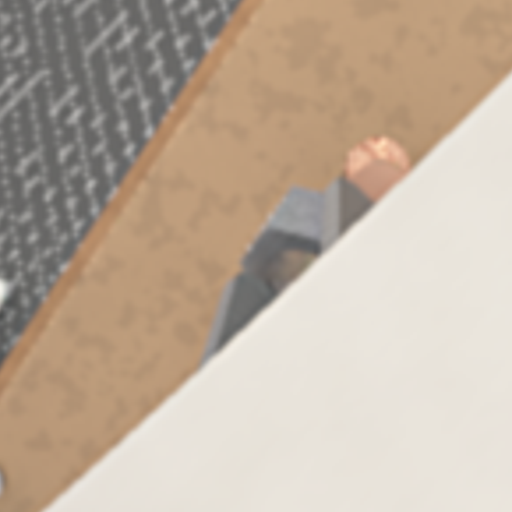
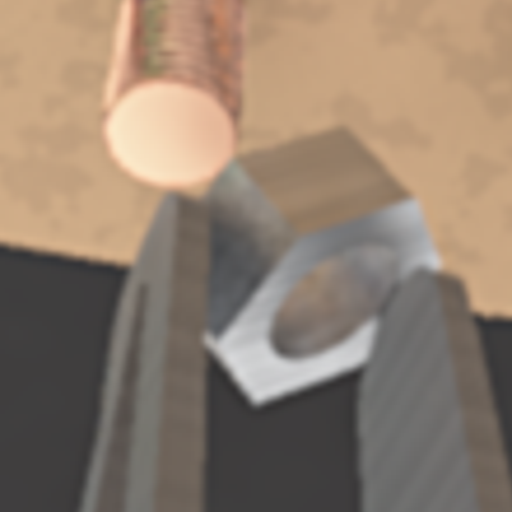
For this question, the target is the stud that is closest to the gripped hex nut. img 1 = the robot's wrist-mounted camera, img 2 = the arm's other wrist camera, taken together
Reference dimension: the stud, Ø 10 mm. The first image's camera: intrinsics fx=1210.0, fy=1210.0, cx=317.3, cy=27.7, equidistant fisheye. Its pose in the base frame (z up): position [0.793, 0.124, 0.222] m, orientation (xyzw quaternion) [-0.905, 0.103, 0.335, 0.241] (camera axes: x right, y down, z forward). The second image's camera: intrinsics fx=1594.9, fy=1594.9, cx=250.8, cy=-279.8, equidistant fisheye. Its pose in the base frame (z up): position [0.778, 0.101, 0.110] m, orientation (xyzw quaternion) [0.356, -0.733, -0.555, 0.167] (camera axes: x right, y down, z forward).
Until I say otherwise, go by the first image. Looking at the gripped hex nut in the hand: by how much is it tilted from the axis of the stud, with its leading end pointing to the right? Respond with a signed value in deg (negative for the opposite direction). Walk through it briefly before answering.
Leading end at (329, 237)
10 mm back along its center line: (299, 289)
If it were straight, that would be at (326, 258)
The difference has a component of 27.6 px to the left
At about 8.07 px/mm, that's 27.6 / 8.07 = 3.4 mm
Its rear end leans asin(3.4 / 10) = 20° that way, so its leading end points to the right
=> 20
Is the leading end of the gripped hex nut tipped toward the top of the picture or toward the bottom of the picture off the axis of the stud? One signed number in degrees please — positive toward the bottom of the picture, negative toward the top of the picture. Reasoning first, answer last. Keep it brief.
Leading end at (329, 237)
10 mm back along its center line: (299, 289)
If it were straight, that would be at (326, 258)
The difference has a component of 35.1 px toward the bottom of the picture
At about 7.69 px/mm, that's 35.1 / 7.69 = 4.6 mm
Its rear end leans asin(4.6 / 10) = 27° that way, so its leading end points toward the top of the picture
=> -27
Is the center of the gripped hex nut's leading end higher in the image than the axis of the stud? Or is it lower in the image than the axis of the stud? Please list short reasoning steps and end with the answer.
Leading end at (329, 237), stud at (377, 194)
Gap along the axis ≈ 5.2 mm
Pushed straight on, it lands at (331, 227)
Its miss has a component of 33.5 px toward the bottom of the picture
Scale that way ≈ 7.21 px/mm
Offset = 33.5 / 7.21 = 4.6 mm
=> Lower
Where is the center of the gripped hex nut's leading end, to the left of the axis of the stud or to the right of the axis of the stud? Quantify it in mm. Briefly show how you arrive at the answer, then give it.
Leading end at (329, 237), stud at (377, 194)
Gap along the axis ≈ 5.2 mm
Pushed straight on, it lands at (331, 227)
Its miss has a component of 46.6 px to the left
Scale that way ≈ 7.44 px/mm
Offset = 46.6 / 7.44 = 6.3 mm
=> 6.3 mm left
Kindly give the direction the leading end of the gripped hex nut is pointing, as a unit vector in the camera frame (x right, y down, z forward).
[0.38, -0.52, 0.76]
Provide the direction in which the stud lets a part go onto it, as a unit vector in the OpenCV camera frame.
[0.05, -0.09, 1.00]
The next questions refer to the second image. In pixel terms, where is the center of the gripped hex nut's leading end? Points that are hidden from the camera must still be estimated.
(265, 224)
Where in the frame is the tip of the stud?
(171, 135)
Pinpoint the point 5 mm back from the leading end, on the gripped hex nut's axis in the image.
(305, 270)
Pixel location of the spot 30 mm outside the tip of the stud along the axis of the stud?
(134, 447)
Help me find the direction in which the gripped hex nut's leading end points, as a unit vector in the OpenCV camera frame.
[-0.53, -0.43, 0.73]
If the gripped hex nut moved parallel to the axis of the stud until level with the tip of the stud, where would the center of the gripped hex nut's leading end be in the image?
(266, 179)
